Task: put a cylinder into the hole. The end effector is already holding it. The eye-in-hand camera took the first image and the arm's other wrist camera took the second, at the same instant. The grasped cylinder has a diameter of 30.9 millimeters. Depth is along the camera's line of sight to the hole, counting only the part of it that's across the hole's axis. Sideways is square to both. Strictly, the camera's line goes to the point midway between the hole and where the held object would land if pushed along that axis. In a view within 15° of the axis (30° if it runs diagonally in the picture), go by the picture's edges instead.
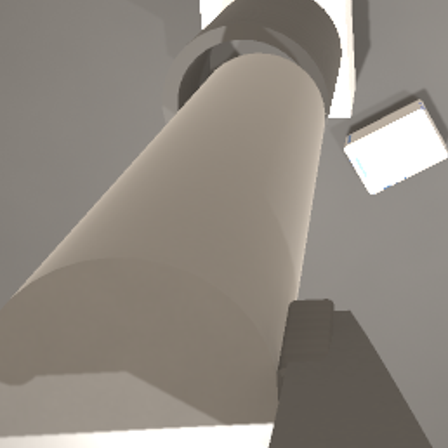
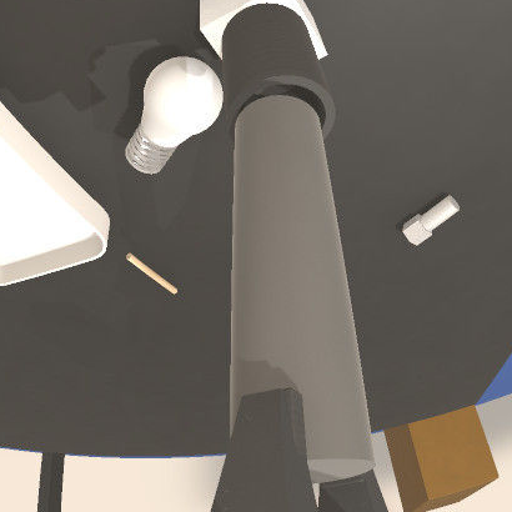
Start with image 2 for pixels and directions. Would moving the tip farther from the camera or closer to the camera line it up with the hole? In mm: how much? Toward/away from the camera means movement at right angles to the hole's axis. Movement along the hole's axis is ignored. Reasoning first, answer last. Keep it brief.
Image 2: tip at [277, 129], hole at [281, 120]
Image 1: tip at [260, 116], hole at [245, 106]
Let g be the gap along the axis, d the offset away from image 2's camera, and s the offset to the right in image 2
s ≈ -2.1 mm
In image 2 it looks 2.8 mm out along the axis: 0.65 g + 0.76 d + 0.01 s = 2.8
In image 1 it looks 4.3 mm across the axis (right is positive): -0.97 d + 0.23 s = 4.3
Solving: g = 10.1 mm, d = -4.9 mm
So: Farther, 4.9 mm
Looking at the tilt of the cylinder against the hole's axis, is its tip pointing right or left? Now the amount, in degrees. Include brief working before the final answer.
Tip at [277, 129]
50 mm back along its center line: [286, 239]
If it were straight, that would be at [298, 238]
The difference has a component of 12.6 px left
At about 3.46 px/mm, that's 12.6 / 3.46 = 3.6 mm
Its tail end leans asin(3.6 / 50) = 4° that way, so its tip points right
So: Right, 4 deg
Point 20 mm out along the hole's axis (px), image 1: [231, 131]
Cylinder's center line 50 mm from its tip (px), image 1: [229, 182]
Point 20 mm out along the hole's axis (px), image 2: [289, 156]
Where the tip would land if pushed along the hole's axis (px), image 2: [274, 111]
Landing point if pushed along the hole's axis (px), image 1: [266, 104]
